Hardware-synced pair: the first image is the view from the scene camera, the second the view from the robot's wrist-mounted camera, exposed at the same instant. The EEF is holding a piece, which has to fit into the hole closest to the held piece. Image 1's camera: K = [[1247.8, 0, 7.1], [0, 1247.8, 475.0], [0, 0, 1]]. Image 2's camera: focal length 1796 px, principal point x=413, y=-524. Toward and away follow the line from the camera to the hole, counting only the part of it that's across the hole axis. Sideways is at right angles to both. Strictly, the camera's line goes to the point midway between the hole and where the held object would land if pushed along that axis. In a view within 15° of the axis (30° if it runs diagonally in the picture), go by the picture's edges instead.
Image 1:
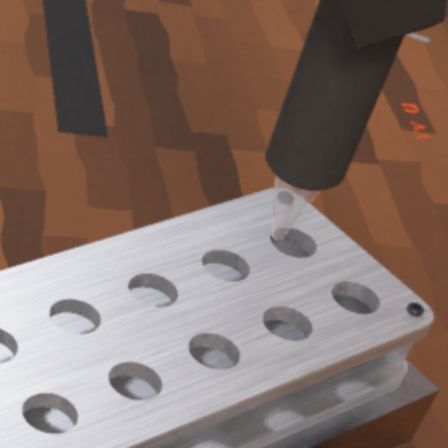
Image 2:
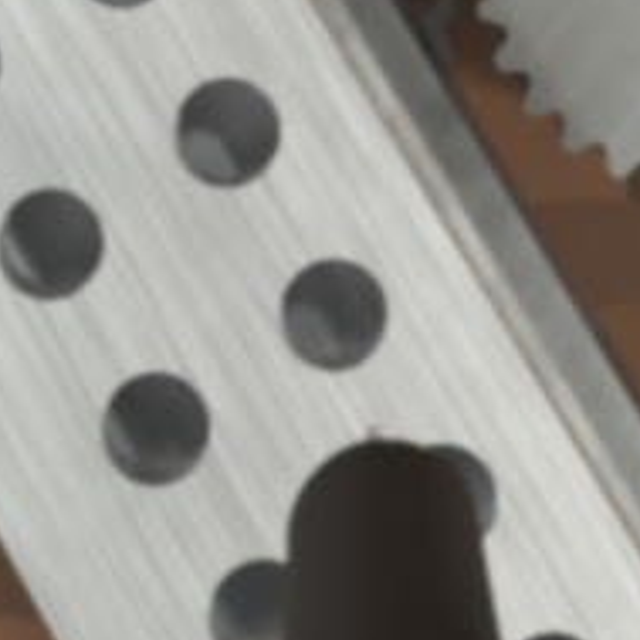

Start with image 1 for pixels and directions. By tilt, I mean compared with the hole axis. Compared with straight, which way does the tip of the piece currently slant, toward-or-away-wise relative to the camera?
Away from the camera
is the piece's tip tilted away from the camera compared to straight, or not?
yes
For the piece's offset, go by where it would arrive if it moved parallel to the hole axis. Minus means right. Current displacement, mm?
-3.9 mm
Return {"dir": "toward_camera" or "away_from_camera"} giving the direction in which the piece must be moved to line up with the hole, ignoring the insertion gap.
{"dir": "away_from_camera"}
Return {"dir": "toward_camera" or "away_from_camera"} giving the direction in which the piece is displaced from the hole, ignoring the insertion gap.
{"dir": "toward_camera"}
